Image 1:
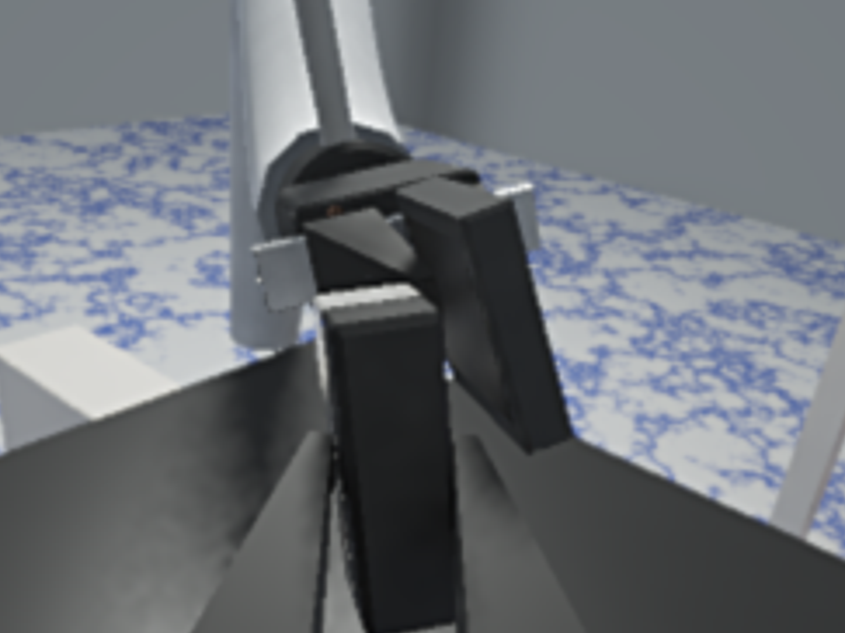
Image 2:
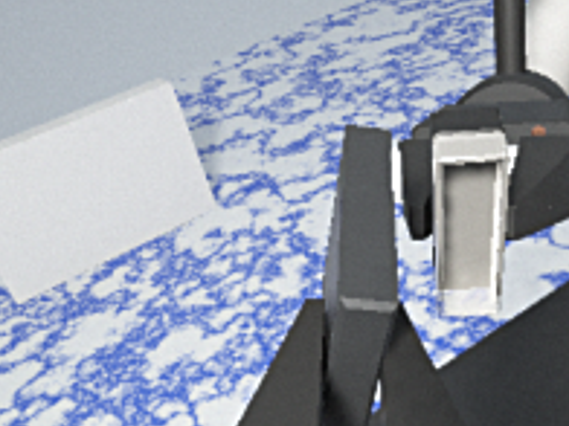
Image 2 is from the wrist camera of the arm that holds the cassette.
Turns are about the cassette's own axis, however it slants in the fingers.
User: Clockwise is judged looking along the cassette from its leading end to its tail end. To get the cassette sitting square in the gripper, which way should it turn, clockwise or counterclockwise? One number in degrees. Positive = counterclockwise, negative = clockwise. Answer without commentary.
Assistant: -7

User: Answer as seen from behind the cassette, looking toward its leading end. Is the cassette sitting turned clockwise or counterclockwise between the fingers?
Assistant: clockwise

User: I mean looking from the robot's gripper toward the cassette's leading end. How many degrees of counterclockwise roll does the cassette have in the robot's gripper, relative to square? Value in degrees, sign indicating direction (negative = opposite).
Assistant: -7

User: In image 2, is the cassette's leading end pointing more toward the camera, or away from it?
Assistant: away

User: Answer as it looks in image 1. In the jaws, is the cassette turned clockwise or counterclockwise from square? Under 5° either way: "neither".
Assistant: counterclockwise

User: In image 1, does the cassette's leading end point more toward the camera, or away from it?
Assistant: toward
